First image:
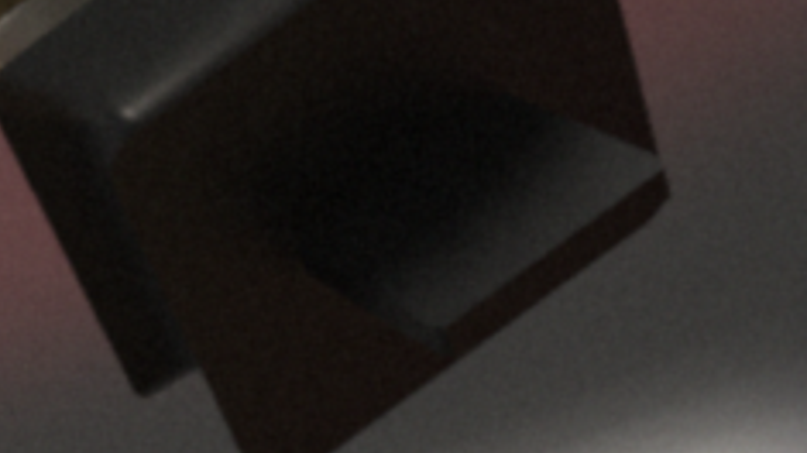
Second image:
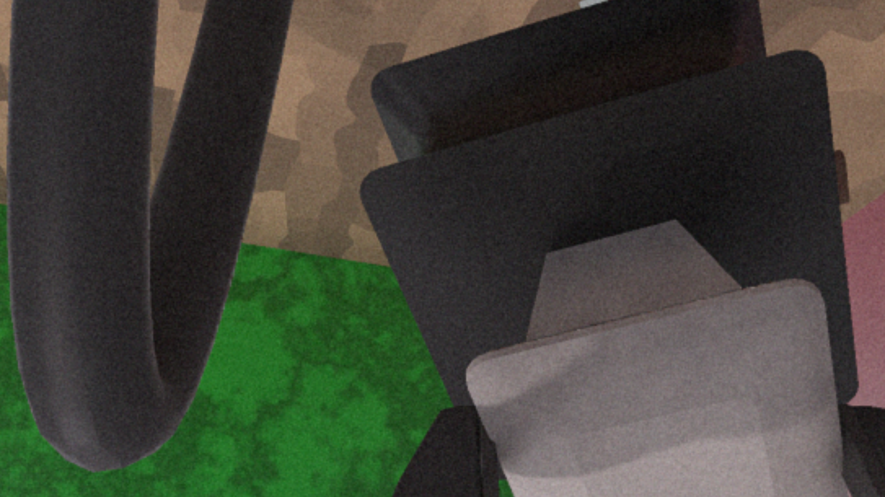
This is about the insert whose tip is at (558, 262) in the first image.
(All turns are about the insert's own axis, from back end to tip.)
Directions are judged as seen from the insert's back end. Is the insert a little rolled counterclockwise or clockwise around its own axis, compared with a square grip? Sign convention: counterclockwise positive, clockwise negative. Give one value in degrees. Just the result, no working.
18
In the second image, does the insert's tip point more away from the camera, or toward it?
away
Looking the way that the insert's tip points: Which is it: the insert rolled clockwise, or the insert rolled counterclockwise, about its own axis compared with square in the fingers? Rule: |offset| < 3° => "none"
counterclockwise
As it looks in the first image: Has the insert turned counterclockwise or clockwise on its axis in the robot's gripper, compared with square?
clockwise
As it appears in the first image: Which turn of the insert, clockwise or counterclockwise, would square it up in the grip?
counterclockwise
